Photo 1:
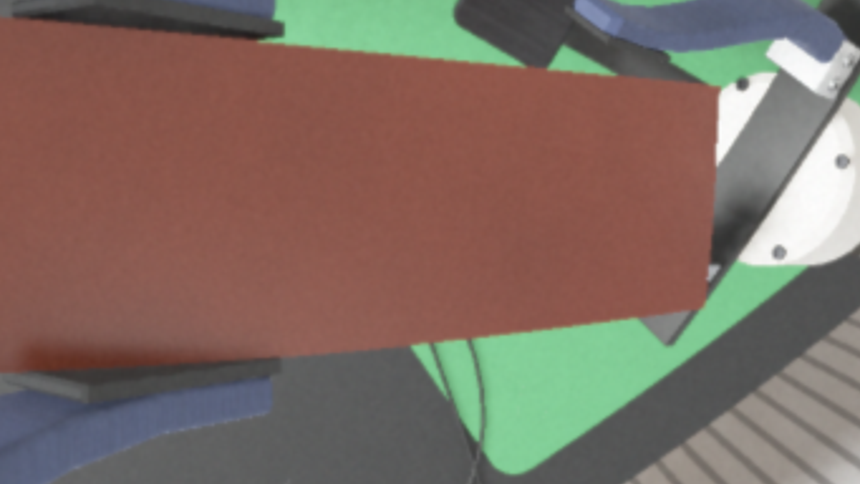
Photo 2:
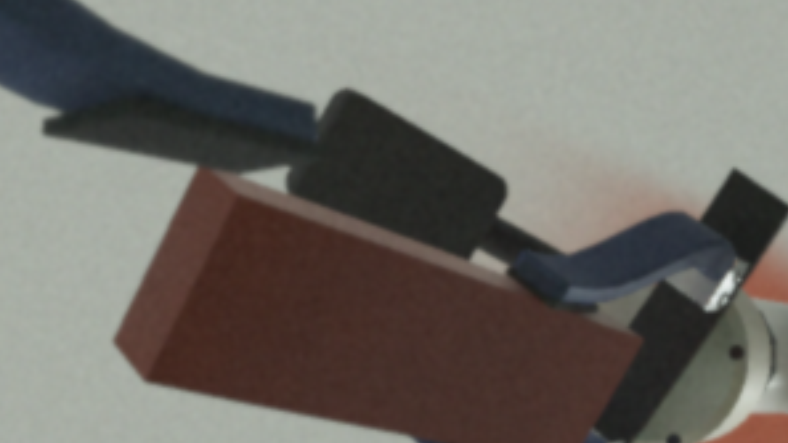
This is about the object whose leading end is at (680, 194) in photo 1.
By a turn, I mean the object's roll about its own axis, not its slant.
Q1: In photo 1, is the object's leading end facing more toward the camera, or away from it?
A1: away
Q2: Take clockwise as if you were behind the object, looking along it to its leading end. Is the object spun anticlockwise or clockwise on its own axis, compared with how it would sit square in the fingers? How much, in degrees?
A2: clockwise, 6°
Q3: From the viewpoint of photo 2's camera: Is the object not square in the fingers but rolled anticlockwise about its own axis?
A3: yes
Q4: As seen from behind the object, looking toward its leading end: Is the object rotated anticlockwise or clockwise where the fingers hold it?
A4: clockwise
